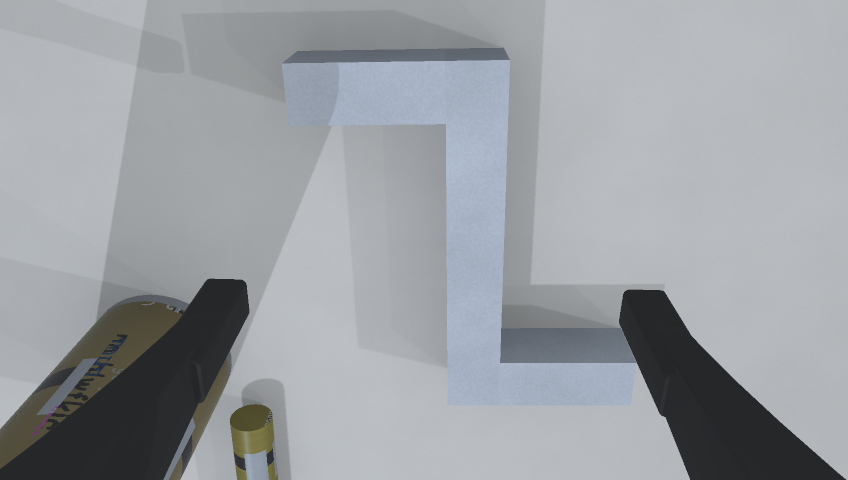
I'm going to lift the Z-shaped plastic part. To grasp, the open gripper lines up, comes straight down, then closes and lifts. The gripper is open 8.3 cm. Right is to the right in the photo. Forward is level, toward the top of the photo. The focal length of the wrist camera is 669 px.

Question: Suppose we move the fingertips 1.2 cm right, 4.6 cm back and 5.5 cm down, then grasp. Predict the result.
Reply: The fingers miss it, and close on air.

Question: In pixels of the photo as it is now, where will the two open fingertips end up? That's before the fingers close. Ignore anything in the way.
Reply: (346, 338) and (601, 345)

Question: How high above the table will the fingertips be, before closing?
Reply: 2.8 cm
